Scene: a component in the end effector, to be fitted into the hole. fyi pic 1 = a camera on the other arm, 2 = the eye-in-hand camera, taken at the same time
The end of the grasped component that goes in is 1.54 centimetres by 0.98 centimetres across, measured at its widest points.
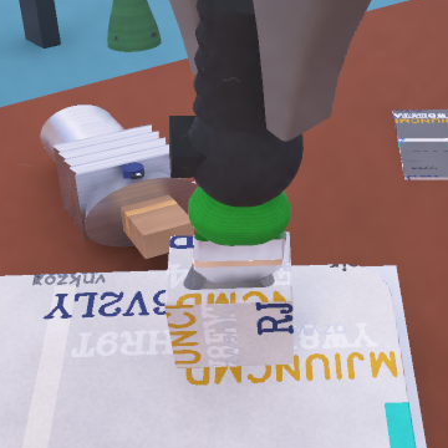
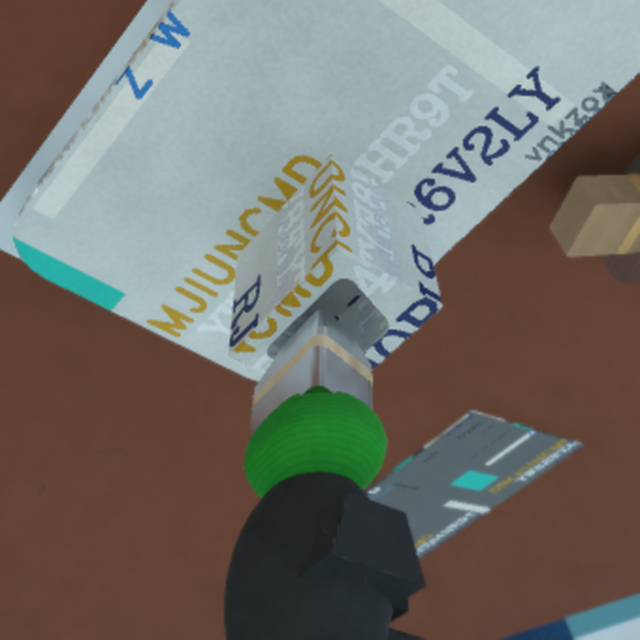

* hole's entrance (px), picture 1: (229, 266)
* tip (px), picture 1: (234, 270)
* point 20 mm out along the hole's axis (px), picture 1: (221, 185)
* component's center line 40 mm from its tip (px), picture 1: (251, 87)
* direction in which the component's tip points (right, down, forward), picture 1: [-0.10, 0.71, 0.70]
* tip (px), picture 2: (319, 336)
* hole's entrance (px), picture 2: (334, 333)
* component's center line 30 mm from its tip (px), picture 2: (307, 609)
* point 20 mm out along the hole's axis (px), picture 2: (342, 482)
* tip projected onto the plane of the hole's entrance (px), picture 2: (319, 332)
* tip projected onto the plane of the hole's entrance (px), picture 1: (234, 272)

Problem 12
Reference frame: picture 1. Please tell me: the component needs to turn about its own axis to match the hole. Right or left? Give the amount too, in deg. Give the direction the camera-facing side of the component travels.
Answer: left, 5.6°

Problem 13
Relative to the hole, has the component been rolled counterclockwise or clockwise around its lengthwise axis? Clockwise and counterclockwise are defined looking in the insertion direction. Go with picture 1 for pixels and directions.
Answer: counterclockwise

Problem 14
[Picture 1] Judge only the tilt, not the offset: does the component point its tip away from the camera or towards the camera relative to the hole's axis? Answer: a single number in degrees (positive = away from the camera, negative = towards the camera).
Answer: -0.1

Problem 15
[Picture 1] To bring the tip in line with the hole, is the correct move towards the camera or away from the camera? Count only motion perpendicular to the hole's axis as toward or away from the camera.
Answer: away

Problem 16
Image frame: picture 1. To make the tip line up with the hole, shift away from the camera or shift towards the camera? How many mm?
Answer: away, 1.7 mm

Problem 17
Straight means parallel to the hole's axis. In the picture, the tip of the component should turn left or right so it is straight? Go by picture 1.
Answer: right
